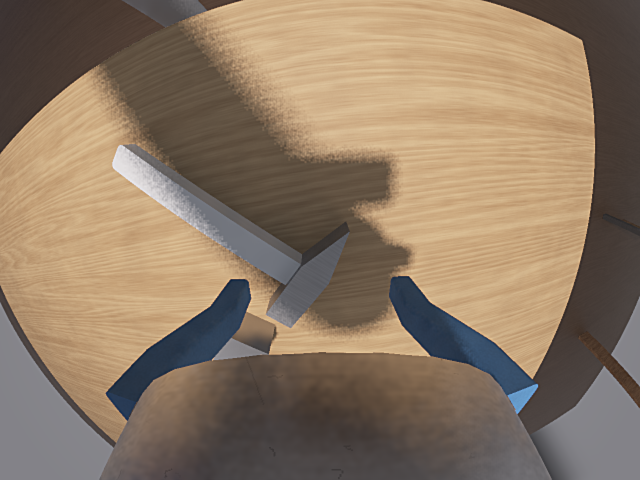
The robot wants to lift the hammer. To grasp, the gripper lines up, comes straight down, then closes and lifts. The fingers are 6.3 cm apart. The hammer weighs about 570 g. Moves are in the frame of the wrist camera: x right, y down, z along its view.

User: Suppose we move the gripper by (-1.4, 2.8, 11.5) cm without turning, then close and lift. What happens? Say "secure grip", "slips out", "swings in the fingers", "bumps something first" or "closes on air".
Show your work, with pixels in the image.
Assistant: Open fingertips: (269, 296) and (339, 295)
Their height above the table: 2.2 cm
Way in: clear.
The fingers overlap it by 0.6 cm from their tips.
Width at the pads: 3.7 cm
Once gripped, the pads press on it about 20° from head-on.
Weight: about 570 g
Center of mass: (292, 274), 1.8 cm horizontally from the middle of where it's gripped
That's more twist than the pads can resist.
Answer: swings in the fingers
